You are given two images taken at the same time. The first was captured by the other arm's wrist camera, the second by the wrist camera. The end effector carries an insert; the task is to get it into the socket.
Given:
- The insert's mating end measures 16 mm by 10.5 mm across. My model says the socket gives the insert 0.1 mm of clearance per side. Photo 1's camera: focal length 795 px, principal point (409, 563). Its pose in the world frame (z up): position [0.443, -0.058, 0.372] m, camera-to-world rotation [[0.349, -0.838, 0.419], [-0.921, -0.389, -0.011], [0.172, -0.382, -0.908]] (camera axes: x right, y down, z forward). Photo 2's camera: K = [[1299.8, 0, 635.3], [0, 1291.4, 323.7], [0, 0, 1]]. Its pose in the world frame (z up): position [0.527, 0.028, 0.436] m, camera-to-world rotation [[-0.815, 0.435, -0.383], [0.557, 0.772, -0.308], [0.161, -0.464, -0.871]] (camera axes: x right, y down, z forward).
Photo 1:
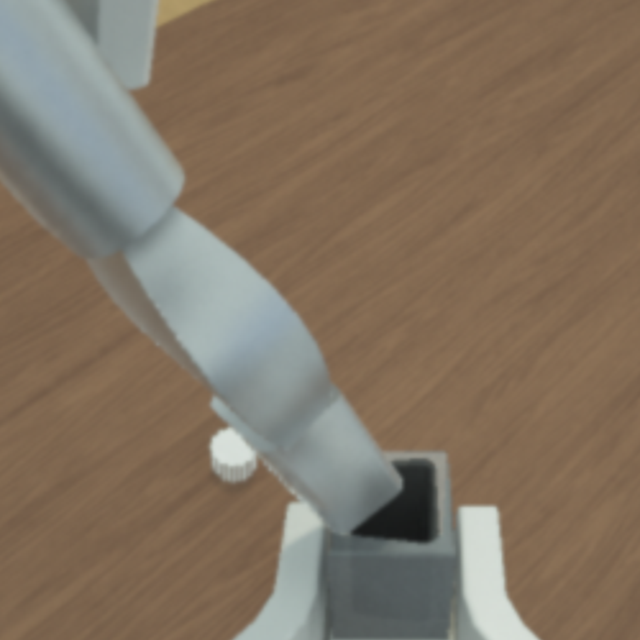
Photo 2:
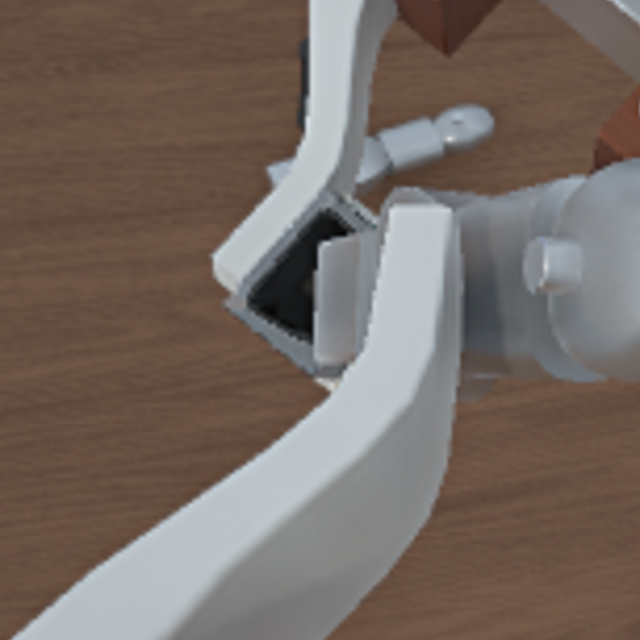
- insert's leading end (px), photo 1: (342, 484)
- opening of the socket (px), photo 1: (392, 498)
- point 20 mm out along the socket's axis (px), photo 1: (392, 361)
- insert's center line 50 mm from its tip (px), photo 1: (57, 134)
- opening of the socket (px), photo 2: (316, 280)
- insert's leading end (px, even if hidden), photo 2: (353, 304)
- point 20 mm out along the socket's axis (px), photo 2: (281, 261)
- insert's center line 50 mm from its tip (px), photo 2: (510, 287)
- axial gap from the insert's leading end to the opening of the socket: 3 mm
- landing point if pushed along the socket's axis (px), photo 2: (356, 306)
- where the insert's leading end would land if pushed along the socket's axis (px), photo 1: (342, 500)
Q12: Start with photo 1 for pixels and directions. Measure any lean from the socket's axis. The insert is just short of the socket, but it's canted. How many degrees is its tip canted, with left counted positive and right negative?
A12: -24°
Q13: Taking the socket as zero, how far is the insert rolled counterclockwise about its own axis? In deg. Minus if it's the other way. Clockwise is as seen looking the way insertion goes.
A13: 37
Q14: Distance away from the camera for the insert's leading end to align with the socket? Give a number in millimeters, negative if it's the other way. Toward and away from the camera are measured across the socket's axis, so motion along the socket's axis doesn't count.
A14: 0
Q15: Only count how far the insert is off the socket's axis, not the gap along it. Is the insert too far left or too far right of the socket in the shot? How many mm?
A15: Left, 6 mm
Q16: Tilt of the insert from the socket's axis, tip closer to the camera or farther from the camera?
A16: farther
